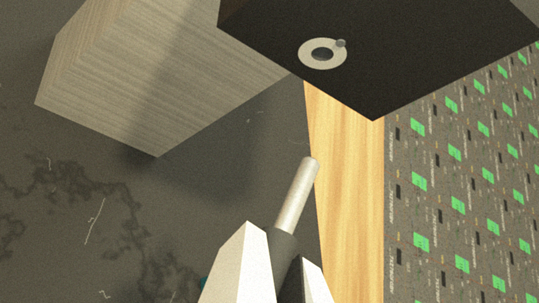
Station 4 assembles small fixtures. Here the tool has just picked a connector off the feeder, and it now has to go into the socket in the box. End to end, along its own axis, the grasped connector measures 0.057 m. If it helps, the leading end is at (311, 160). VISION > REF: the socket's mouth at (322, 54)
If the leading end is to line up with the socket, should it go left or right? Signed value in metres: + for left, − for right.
-0.0013
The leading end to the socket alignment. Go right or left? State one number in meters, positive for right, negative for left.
0.0013
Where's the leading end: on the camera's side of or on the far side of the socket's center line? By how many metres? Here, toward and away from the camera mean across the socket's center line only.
Far side, 0.0083 m
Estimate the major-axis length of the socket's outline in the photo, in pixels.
23 px
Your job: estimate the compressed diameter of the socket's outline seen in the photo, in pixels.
15 px
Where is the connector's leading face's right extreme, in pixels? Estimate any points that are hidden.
(318, 162)
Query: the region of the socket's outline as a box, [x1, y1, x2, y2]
[311, 46, 333, 61]
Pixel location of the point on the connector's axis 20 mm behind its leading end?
(275, 246)
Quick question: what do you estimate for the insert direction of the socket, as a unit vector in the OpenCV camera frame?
[0.07, -0.86, 0.50]
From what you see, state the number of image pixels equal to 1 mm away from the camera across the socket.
3.1
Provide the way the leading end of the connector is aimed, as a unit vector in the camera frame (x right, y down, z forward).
[0.37, -0.79, 0.49]
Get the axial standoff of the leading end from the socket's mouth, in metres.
0.0208 m
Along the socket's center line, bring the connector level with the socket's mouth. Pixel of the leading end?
(315, 78)
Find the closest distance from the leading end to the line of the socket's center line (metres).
0.0084 m
